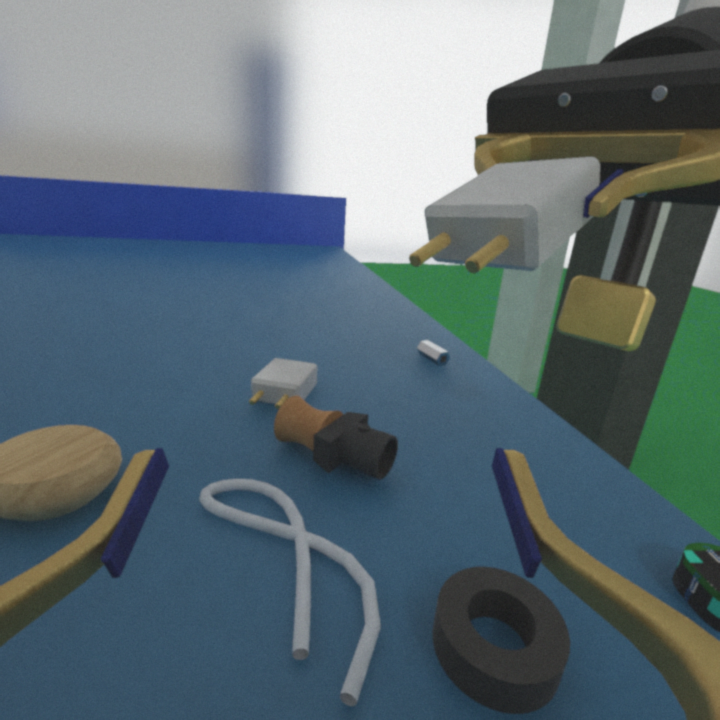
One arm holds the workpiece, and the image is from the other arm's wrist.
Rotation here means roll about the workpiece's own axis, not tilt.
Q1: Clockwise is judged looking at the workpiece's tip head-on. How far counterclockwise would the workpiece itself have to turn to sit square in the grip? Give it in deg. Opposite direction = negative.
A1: -5
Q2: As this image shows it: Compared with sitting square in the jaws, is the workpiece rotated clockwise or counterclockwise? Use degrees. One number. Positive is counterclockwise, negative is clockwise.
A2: 5
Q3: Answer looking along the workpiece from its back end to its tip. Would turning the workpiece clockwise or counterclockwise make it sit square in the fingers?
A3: counterclockwise
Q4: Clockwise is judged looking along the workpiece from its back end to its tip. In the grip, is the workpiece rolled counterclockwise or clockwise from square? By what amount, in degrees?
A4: clockwise, 5 degrees
